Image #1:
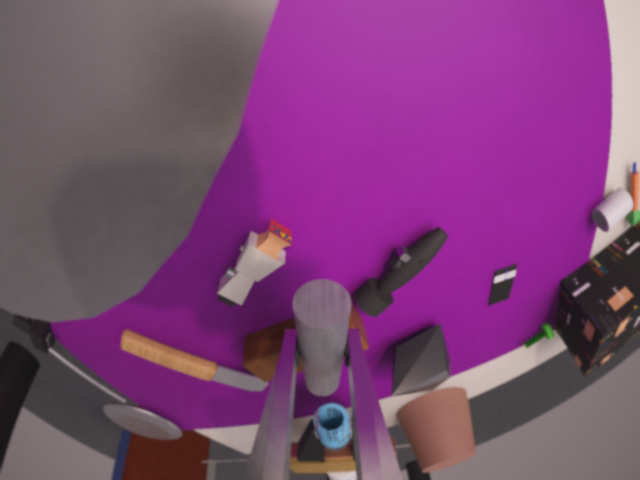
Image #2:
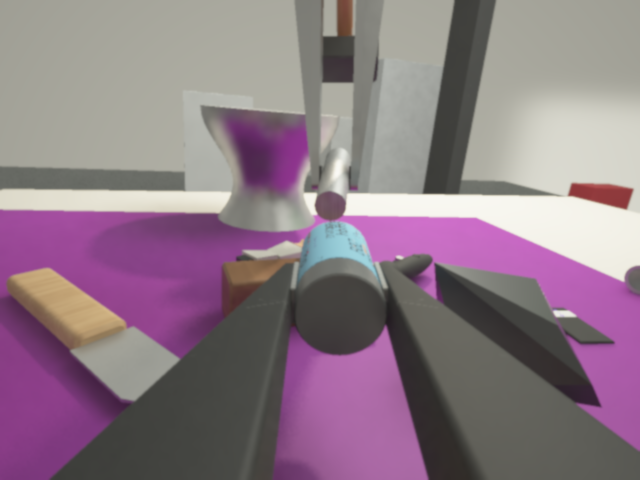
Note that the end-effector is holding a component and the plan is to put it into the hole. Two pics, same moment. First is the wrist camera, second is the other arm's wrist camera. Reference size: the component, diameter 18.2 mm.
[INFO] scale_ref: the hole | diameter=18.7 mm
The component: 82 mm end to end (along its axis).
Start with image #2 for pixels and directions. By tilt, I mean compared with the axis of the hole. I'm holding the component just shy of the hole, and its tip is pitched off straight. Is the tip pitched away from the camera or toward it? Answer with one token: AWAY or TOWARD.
AWAY
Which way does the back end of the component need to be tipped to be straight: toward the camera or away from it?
The back end needs to be tipped away from the camera.
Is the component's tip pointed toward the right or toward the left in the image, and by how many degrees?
Toward the left, 6°
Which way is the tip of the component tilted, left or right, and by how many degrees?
Left, 6 degrees
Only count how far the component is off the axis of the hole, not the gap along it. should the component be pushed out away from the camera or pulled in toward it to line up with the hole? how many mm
pushed out away from the camera, 1.9 mm
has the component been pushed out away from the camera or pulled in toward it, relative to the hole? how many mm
pulled in toward the camera, 1.9 mm
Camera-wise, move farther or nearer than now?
Farther
